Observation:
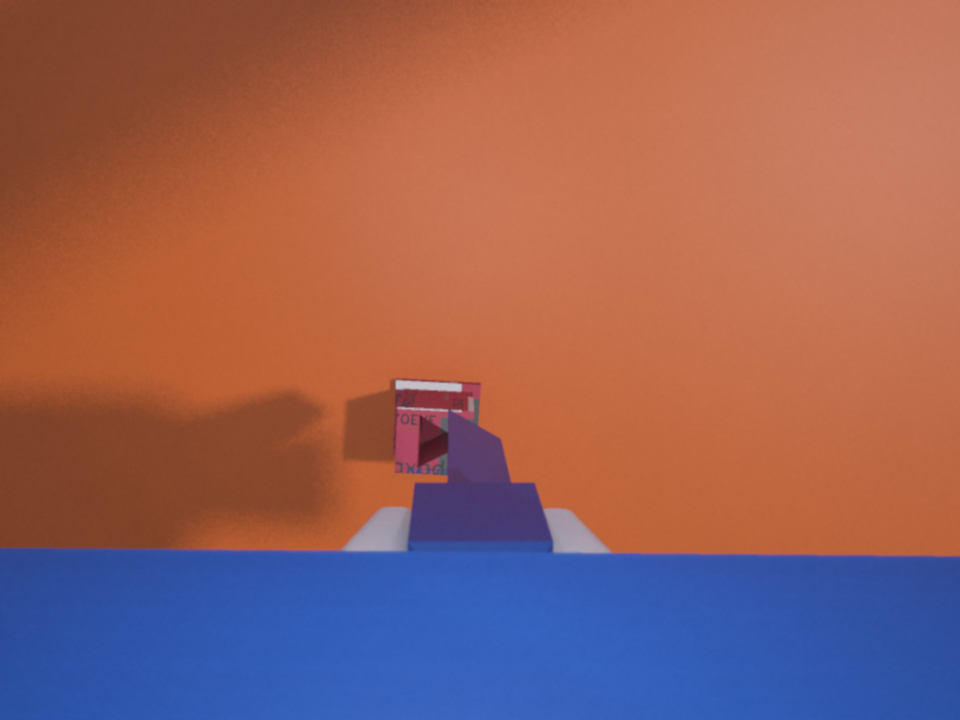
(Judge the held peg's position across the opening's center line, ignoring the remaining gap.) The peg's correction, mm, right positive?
-7 mm
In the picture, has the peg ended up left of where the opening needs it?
No
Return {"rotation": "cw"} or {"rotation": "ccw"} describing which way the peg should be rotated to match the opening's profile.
{"rotation": "cw"}
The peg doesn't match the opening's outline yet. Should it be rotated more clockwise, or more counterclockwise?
It should be rotated more clockwise.
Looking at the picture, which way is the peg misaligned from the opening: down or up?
Up
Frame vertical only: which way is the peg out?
Toward the top
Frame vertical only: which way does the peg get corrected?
Toward the bottom
